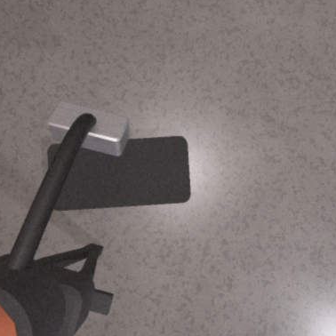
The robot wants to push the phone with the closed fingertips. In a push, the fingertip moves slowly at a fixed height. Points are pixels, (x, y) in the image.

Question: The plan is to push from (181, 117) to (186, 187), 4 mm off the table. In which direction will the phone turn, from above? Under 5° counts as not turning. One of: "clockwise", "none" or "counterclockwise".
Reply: clockwise
